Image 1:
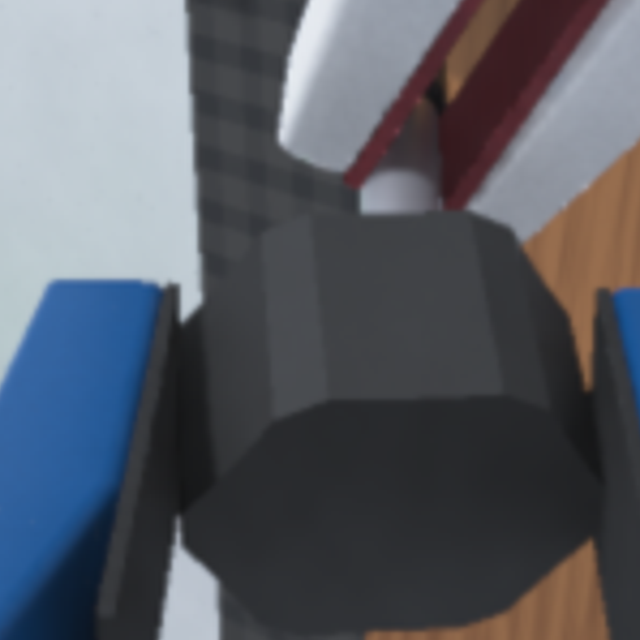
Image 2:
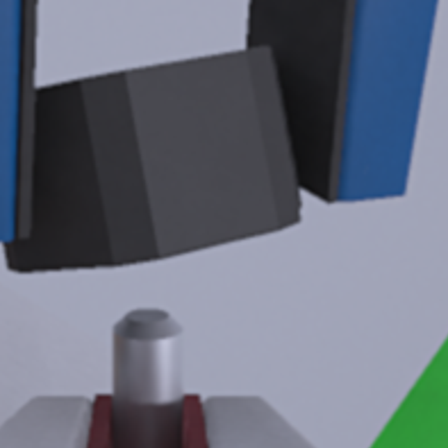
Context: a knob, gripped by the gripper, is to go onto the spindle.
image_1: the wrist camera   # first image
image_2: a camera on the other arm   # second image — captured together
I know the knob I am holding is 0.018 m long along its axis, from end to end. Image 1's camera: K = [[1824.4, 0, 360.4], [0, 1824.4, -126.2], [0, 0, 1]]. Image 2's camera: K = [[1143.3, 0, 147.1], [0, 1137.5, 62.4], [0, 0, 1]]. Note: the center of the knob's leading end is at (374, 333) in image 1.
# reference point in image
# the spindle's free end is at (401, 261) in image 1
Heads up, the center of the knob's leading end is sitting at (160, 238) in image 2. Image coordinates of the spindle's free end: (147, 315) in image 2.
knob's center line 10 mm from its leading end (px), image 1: (387, 436)
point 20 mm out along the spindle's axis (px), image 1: (403, 427)
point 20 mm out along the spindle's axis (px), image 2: (147, 123)
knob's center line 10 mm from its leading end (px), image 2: (142, 144)
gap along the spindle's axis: 7.4 mm
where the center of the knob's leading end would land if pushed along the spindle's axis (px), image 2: (160, 307)
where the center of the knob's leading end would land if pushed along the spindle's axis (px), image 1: (374, 276)
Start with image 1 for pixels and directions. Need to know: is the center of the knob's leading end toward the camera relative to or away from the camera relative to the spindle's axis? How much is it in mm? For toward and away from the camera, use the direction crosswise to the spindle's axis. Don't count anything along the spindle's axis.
1.7 mm away
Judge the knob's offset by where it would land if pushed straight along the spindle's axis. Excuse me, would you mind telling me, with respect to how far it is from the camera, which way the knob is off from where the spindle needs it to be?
Too far from the camera
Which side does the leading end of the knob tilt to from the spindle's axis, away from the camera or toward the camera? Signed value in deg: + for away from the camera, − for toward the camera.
-11
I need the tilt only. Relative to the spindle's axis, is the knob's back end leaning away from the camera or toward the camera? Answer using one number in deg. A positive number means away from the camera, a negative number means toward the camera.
11
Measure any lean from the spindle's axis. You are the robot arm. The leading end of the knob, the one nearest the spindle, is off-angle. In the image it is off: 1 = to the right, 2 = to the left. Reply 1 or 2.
2
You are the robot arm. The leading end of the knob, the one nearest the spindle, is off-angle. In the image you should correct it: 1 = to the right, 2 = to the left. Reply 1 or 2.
1
